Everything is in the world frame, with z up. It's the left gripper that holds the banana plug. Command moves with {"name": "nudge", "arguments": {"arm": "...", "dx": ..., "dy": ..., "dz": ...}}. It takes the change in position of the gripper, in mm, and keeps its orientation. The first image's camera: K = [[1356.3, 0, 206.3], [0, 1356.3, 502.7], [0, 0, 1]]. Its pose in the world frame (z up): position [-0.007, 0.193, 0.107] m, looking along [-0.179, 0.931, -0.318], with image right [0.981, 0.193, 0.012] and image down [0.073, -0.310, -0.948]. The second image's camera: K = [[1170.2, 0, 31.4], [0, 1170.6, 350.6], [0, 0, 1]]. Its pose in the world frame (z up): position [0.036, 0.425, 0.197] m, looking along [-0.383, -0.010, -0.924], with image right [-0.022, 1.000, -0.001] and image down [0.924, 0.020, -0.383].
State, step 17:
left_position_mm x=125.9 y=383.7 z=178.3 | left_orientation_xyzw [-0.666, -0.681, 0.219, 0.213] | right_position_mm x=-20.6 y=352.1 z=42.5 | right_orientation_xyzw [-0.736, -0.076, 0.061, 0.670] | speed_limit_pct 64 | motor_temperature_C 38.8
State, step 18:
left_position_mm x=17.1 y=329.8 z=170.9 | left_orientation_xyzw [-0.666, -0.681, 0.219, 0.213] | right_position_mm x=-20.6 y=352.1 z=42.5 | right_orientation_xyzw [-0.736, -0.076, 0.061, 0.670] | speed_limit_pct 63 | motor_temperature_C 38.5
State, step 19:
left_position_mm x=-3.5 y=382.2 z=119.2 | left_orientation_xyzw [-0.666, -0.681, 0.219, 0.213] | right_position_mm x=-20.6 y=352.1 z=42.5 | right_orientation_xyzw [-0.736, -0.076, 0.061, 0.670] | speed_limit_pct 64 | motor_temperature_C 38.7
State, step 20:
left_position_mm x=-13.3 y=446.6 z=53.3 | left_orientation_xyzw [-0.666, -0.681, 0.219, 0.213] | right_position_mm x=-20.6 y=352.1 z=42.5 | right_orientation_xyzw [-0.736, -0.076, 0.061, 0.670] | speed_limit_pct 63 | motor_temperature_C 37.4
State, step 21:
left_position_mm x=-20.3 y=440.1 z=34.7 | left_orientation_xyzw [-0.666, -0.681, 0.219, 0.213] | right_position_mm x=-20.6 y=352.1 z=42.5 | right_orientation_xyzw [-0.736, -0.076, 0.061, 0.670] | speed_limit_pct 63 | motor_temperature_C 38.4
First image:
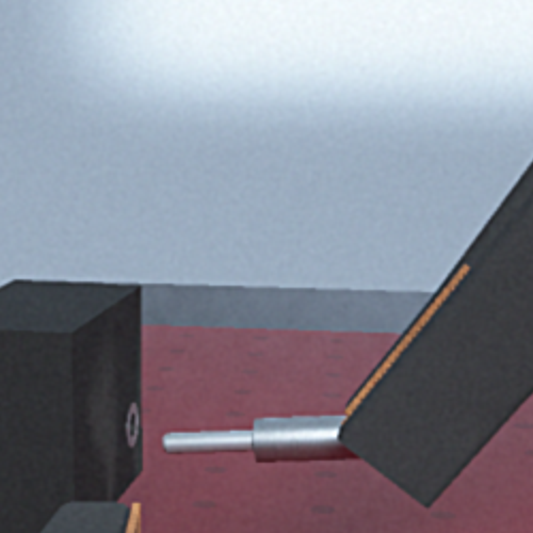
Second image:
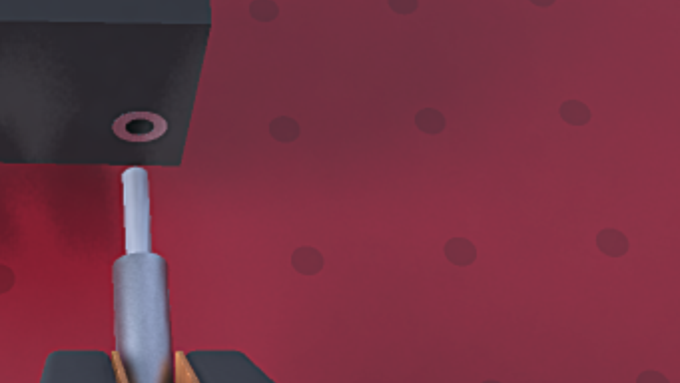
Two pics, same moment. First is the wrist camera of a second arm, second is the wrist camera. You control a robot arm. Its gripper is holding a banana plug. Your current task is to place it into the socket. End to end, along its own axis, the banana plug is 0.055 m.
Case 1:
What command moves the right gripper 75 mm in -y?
{"name": "nudge", "arguments": {"arm": "right", "dx": 0.0, "dy": -75.0, "dz": 0.0}}
